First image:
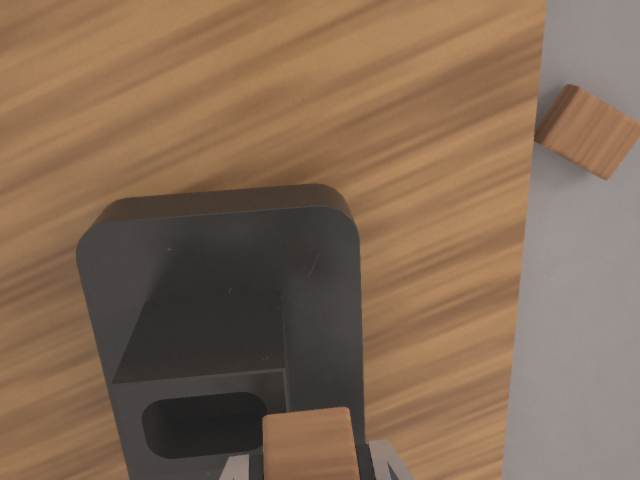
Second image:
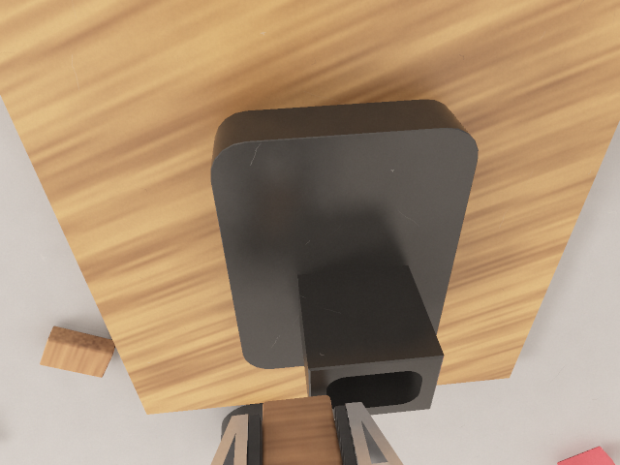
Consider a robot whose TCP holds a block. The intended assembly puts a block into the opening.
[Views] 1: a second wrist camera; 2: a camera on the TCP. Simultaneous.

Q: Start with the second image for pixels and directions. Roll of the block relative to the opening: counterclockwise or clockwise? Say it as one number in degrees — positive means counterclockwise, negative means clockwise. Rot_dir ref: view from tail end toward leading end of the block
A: 1
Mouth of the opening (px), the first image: (206, 426)
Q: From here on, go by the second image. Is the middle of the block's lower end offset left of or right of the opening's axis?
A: Left
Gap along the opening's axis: 1.9 mm
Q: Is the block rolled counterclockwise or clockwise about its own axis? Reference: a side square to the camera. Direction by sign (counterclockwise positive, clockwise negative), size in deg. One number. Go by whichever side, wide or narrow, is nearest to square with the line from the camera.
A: 0
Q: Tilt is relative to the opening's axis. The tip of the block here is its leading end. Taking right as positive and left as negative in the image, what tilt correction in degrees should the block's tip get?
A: 2°
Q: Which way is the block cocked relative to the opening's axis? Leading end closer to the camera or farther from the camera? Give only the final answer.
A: Farther
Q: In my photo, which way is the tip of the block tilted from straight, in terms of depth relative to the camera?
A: Away from the camera
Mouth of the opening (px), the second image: (373, 391)
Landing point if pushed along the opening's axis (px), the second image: (296, 401)
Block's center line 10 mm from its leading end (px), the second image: (300, 444)
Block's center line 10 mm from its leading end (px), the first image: (311, 475)
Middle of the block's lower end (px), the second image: (297, 409)
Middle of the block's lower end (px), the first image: (306, 419)
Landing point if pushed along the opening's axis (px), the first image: (305, 412)
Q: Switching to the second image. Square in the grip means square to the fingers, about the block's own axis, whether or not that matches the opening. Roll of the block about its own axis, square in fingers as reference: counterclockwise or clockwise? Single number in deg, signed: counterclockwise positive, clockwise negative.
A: 0
